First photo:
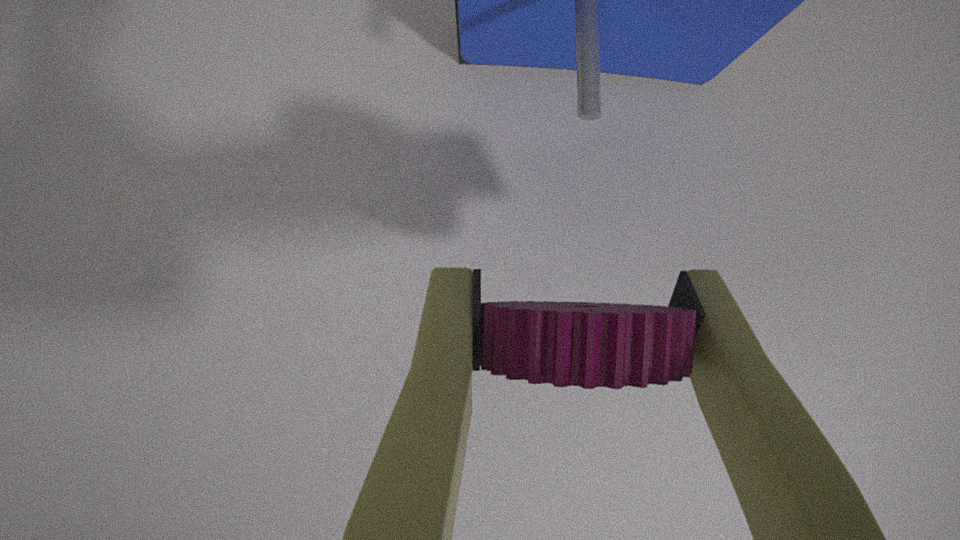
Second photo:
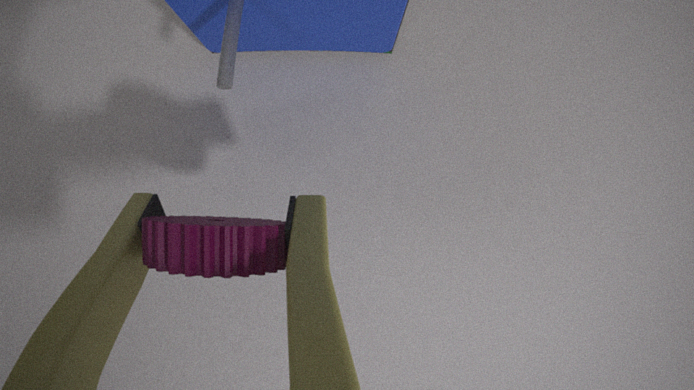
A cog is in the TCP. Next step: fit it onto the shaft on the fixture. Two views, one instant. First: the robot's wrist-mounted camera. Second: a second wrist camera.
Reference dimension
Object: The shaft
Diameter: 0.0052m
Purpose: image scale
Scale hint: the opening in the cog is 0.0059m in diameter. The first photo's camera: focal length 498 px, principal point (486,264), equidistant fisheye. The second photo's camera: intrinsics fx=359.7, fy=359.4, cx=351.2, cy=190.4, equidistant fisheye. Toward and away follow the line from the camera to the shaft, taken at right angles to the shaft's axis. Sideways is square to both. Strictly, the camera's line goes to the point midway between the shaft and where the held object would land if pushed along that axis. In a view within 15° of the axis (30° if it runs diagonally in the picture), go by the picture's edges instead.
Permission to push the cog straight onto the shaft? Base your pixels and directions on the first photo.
Yes. It's lined up and straight, so slide it straight on.
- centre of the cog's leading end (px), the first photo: (588,306)
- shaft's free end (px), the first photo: (589,117)
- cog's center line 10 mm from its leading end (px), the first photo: (585,353)
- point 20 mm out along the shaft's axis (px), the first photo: (589,205)
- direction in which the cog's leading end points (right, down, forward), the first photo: [0.03, -1.00, 0.03]
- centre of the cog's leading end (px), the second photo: (216,220)
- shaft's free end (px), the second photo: (224,87)
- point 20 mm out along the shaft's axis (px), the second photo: (218,150)
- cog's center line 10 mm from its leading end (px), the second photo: (215,252)
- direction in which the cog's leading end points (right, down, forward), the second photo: [0.03, -1.00, 0.03]
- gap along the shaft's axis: 41.4 mm
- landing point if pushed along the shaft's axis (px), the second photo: (224,87)
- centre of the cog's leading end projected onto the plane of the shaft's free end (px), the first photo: (589,117)
